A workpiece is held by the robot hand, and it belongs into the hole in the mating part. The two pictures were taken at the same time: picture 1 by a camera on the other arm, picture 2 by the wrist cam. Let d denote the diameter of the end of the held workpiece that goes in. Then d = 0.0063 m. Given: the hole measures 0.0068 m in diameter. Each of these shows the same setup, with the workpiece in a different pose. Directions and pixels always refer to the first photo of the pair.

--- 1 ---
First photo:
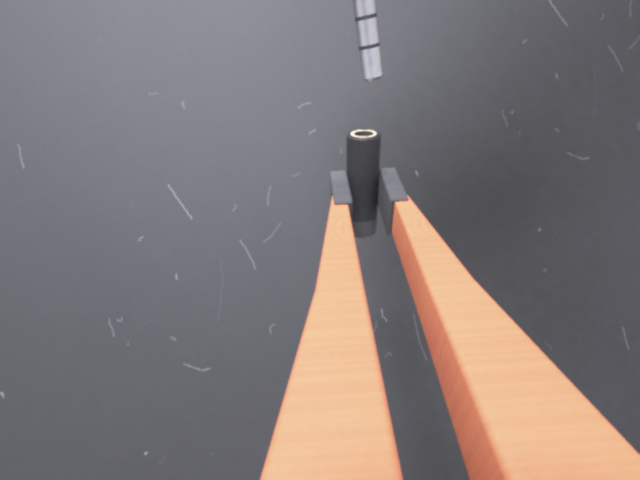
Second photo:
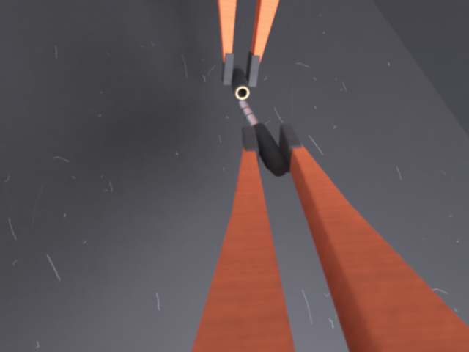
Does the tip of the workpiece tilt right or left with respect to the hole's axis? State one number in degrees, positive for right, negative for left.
9
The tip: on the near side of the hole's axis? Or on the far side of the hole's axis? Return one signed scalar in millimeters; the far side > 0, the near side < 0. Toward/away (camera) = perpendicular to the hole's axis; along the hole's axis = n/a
0.8
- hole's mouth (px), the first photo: (363, 133)

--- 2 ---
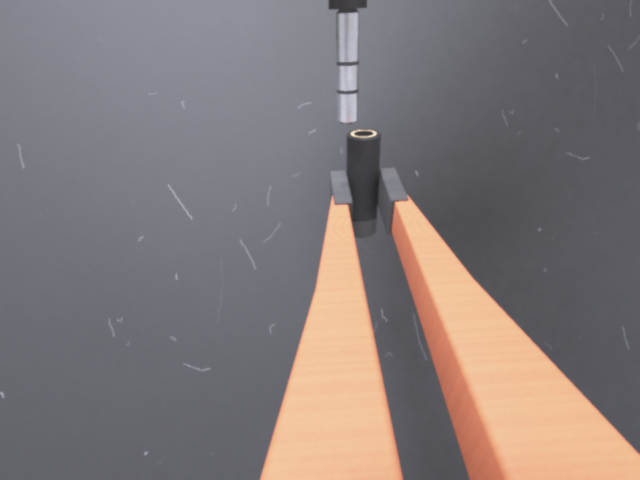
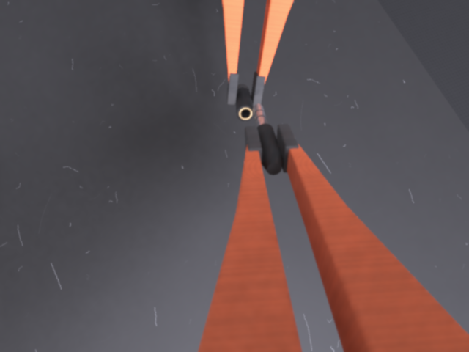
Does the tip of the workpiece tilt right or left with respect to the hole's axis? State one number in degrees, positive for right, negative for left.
0
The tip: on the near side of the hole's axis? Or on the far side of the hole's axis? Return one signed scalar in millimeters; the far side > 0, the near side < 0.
-8.0
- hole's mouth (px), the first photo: (363, 133)
